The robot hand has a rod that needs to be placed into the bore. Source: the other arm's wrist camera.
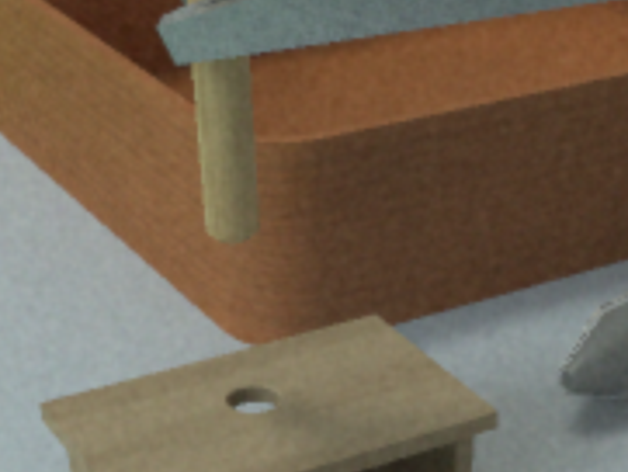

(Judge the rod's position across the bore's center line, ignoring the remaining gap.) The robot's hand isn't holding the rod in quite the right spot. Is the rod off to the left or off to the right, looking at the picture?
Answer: It's off to the left.

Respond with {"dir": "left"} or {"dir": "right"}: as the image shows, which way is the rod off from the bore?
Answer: {"dir": "left"}

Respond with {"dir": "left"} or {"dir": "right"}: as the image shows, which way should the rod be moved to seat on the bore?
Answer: {"dir": "right"}

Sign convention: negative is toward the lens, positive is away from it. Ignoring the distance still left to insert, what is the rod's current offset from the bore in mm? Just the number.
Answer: 1.6

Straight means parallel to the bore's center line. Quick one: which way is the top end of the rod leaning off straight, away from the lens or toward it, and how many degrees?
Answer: Toward the lens, 7.3°

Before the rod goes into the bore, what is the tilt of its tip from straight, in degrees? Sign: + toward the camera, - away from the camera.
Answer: -7.3°
